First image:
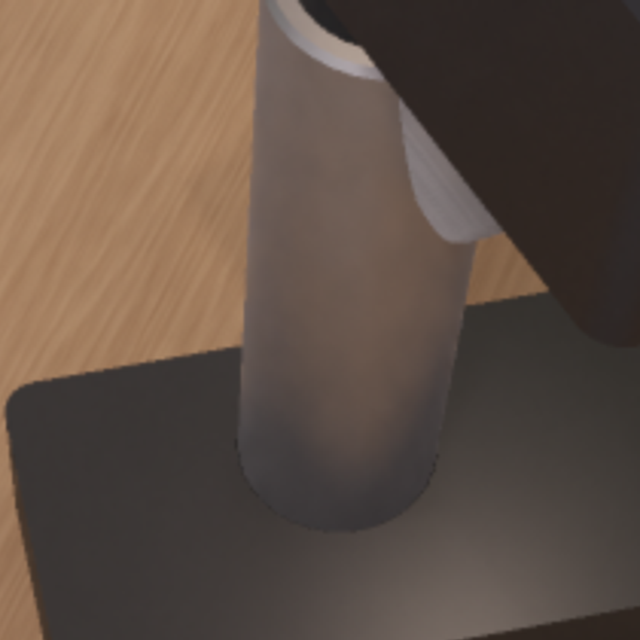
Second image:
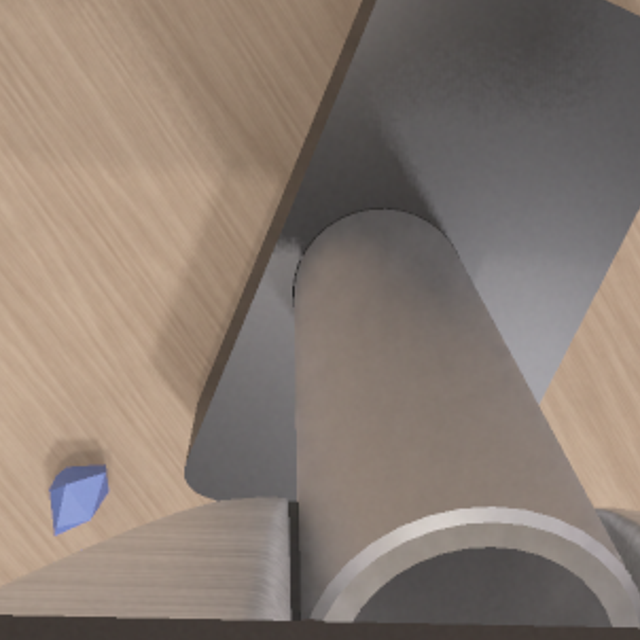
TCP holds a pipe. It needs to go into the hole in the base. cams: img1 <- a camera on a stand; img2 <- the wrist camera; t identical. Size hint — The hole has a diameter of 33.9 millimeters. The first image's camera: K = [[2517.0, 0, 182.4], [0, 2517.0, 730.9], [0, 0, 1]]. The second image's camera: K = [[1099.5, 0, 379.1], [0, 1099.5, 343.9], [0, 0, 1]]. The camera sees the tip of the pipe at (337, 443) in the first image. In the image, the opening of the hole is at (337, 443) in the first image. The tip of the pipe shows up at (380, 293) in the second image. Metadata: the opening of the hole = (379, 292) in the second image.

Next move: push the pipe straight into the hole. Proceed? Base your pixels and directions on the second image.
Yes. It's lined up and straight, so slide it straight in.
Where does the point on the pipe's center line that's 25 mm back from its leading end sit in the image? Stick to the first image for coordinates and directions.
(346, 364)
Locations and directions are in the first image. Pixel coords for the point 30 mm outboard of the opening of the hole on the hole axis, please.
(348, 346)
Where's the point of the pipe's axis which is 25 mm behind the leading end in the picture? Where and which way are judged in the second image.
(391, 337)
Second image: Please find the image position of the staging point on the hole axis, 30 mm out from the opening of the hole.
(393, 346)
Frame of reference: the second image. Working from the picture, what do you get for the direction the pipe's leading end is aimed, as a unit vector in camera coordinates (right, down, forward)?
[-0.08, -0.34, 0.94]
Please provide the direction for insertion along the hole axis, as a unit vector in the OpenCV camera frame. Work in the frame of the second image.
[-0.08, -0.34, 0.94]
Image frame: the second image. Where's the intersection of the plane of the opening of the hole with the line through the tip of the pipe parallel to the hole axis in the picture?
(380, 293)
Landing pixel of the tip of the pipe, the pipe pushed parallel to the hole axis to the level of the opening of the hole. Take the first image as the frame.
(336, 444)
